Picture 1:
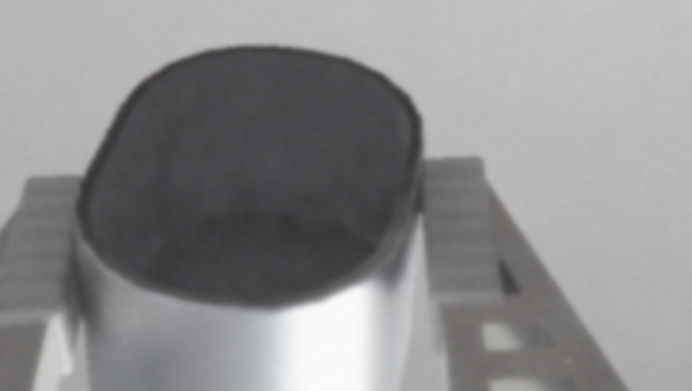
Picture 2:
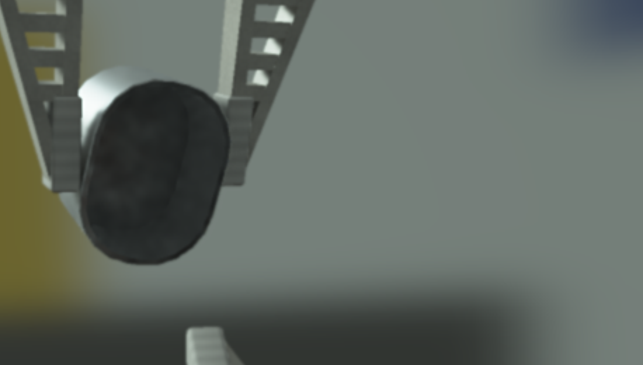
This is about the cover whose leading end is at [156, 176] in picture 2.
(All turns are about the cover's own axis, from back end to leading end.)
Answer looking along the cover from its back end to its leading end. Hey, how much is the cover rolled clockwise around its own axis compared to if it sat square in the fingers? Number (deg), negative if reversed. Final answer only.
-11
